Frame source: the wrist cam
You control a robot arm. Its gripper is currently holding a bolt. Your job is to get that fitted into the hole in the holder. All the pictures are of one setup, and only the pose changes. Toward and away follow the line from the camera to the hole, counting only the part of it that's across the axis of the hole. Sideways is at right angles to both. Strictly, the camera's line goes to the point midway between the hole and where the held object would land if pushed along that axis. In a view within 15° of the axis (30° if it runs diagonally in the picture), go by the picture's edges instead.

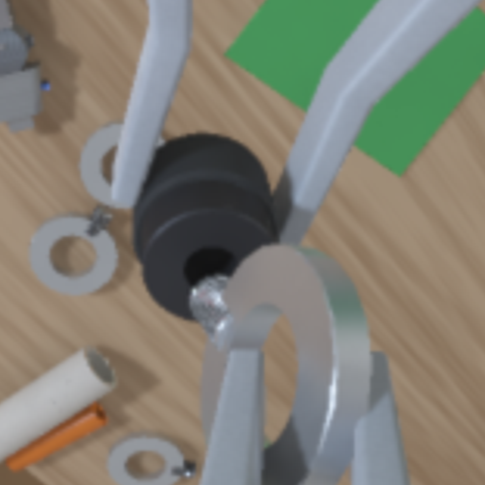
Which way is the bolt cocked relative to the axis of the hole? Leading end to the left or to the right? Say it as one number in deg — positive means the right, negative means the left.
-16
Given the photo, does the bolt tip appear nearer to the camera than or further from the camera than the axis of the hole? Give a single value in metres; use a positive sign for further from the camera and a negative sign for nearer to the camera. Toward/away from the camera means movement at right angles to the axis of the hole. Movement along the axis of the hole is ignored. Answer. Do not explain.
0.0025
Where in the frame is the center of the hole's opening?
(211, 269)

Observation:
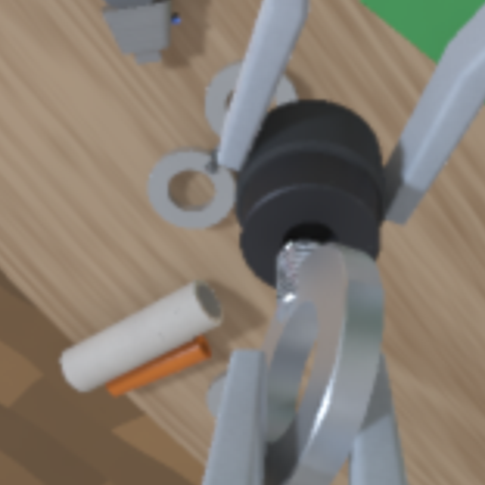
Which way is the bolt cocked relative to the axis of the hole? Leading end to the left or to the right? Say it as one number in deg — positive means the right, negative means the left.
-1
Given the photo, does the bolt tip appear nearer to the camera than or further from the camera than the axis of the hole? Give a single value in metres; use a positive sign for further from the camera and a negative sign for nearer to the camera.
0.0016
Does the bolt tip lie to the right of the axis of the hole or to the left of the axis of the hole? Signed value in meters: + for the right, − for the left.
-0.0009
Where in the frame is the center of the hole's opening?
(310, 244)

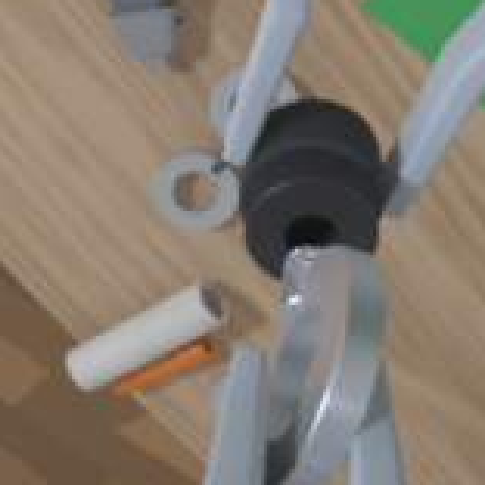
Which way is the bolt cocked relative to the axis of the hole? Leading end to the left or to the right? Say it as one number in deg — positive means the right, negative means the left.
0
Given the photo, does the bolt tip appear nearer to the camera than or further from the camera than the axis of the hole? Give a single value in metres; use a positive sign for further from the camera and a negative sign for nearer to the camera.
0.0000
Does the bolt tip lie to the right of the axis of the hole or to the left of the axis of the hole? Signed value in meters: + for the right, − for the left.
0.0000
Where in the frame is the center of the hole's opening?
(311, 237)

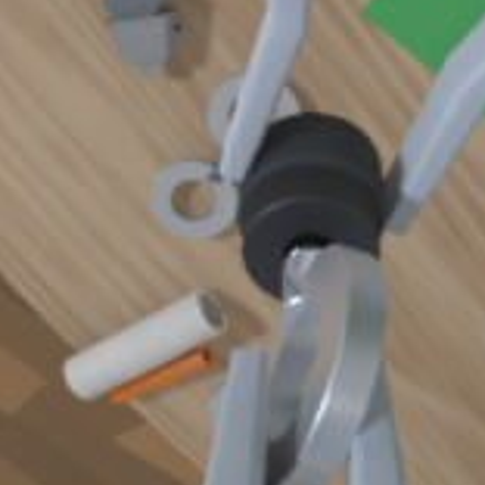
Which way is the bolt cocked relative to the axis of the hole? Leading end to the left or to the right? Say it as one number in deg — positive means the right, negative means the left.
0
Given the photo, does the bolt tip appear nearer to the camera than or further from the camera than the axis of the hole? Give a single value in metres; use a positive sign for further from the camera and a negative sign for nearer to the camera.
0.0000
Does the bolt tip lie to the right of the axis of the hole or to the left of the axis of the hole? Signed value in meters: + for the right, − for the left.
0.0000
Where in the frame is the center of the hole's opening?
(311, 255)

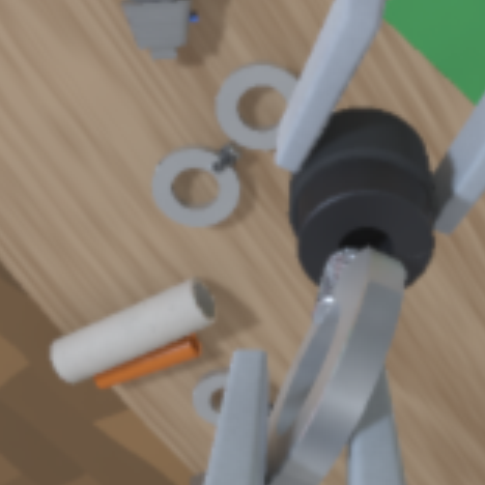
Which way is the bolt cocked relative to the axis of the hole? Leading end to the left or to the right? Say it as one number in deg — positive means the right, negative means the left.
10
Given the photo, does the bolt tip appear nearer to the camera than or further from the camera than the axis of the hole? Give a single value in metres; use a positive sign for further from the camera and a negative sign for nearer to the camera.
0.0005
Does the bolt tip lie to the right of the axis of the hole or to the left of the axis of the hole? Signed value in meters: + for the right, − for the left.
-0.0021
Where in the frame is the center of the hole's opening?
(365, 249)

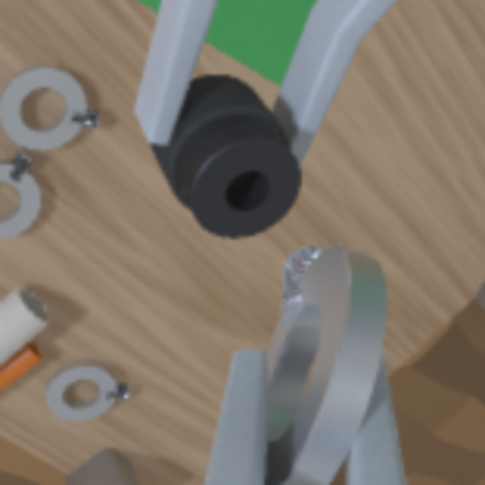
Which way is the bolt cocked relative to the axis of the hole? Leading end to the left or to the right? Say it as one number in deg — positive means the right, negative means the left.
21
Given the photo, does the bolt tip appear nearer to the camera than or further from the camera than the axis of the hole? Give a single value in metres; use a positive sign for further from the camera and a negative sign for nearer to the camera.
-0.0051
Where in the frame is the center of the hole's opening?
(247, 191)

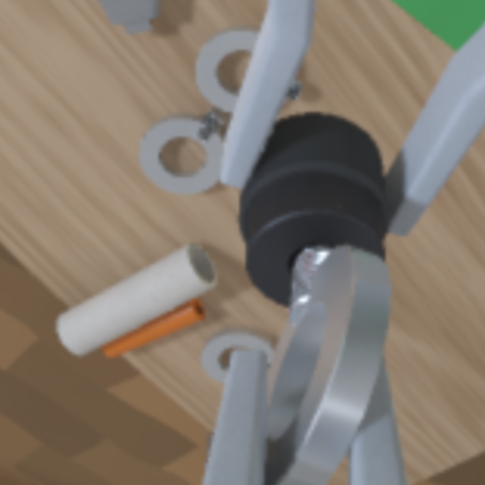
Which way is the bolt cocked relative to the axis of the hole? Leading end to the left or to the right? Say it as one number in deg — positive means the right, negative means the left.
4
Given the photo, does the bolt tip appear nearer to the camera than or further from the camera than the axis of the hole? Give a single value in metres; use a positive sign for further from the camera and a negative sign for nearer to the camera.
-0.0010
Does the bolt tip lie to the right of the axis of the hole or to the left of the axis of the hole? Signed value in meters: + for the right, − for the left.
0.0009
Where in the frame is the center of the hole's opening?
(315, 265)

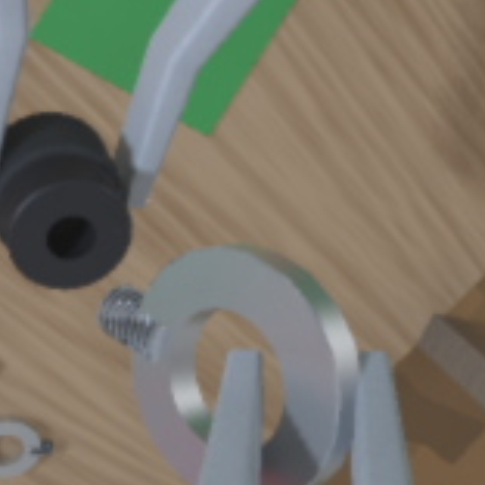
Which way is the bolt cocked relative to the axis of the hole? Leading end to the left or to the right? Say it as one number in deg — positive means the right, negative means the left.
-26
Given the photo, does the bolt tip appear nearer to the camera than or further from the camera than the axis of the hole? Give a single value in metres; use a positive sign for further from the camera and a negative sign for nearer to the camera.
-0.0003
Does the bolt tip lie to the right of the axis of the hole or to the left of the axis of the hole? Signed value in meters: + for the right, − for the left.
0.0024
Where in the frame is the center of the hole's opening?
(71, 238)
